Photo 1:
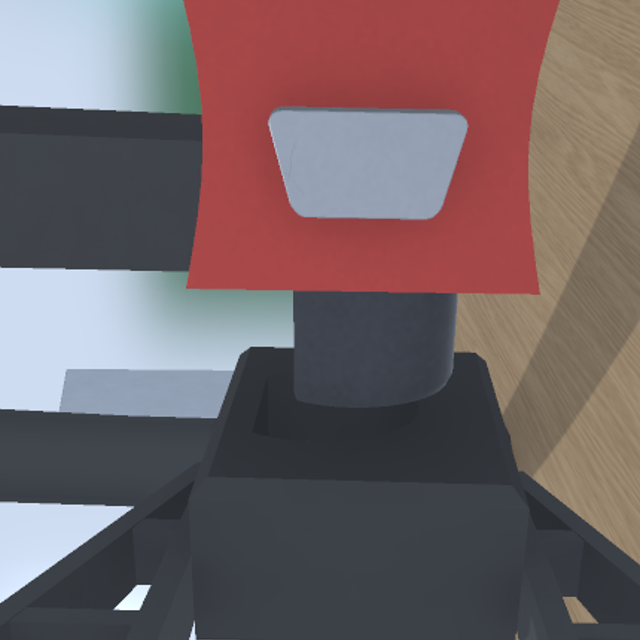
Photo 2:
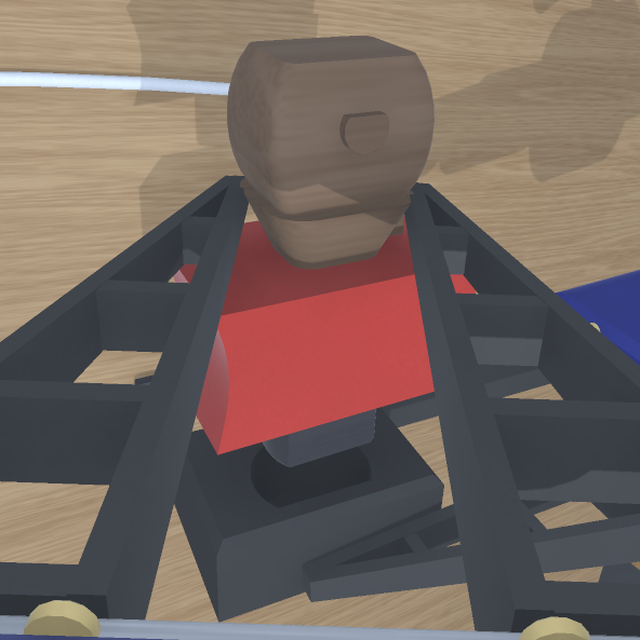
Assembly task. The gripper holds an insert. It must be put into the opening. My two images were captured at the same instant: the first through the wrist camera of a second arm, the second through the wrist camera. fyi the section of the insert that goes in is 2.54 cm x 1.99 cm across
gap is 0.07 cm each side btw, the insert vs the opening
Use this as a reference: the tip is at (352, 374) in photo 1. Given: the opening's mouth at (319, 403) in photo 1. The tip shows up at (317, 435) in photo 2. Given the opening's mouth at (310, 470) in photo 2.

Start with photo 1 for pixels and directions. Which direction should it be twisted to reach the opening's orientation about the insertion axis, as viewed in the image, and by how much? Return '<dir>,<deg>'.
clockwise,2
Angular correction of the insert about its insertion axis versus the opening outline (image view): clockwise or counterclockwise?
clockwise
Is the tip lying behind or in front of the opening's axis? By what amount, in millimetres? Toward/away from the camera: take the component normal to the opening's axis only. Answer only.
3 mm in front
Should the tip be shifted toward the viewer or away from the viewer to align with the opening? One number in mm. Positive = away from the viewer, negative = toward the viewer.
3
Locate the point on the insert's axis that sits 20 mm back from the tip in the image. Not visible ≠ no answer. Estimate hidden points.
(356, 213)
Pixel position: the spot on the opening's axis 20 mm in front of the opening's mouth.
(321, 251)
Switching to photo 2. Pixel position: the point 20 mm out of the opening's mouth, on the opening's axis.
(313, 396)
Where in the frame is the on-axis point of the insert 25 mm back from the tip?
(320, 341)
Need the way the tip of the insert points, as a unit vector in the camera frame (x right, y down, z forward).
[-0.04, 0.90, 0.44]
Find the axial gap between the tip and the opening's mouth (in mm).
5
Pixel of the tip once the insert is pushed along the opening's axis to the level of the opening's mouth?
(316, 454)
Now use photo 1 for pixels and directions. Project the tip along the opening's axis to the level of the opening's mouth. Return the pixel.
(351, 413)
